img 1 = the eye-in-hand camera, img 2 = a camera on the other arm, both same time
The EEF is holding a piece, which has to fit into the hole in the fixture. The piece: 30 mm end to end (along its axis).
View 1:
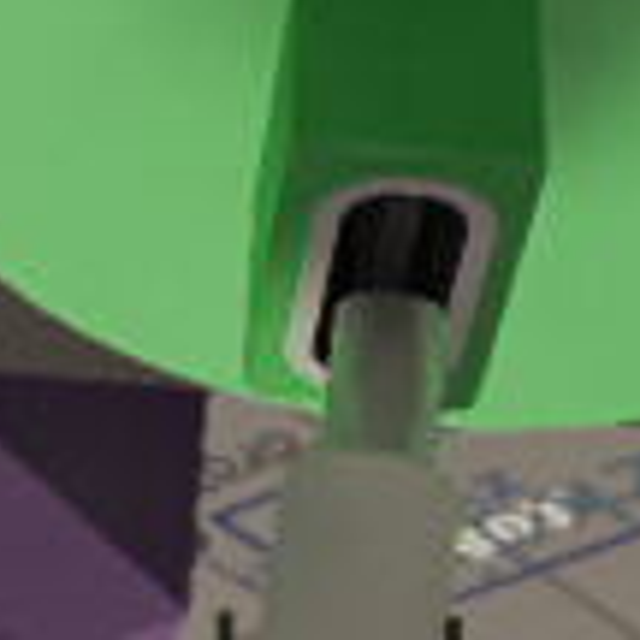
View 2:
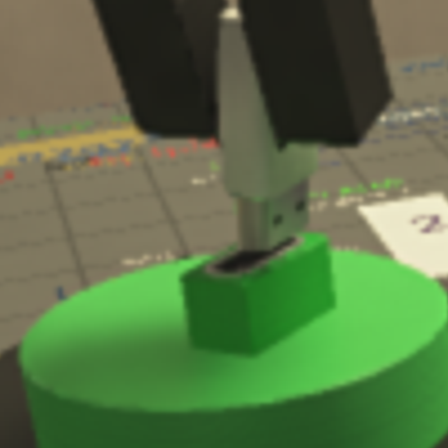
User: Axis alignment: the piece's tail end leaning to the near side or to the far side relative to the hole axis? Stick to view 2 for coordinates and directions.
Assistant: Near side
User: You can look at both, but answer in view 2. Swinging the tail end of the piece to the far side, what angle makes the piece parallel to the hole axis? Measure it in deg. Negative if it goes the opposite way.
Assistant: 2
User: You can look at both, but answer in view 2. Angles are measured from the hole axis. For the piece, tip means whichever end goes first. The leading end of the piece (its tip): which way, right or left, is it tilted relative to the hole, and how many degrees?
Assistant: Left, 5°
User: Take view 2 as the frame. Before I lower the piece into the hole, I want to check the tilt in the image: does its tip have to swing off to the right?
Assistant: Yes
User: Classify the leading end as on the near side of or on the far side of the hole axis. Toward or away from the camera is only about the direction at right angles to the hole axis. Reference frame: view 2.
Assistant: Far side
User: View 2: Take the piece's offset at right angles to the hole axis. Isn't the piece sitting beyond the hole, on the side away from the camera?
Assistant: Yes
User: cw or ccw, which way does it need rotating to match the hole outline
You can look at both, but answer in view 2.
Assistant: cw
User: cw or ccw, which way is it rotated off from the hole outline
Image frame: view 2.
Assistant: ccw
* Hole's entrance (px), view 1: (388, 289)
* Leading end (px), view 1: (389, 372)
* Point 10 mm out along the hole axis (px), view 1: (384, 521)
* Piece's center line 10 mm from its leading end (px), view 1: (362, 603)
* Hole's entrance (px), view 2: (254, 254)
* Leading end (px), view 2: (274, 235)
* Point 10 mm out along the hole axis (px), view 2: (243, 178)
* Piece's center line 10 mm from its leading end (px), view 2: (271, 161)
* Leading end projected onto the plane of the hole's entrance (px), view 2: (274, 239)
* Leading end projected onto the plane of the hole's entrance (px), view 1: (390, 363)
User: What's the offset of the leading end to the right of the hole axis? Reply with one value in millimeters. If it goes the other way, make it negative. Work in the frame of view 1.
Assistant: 0.1
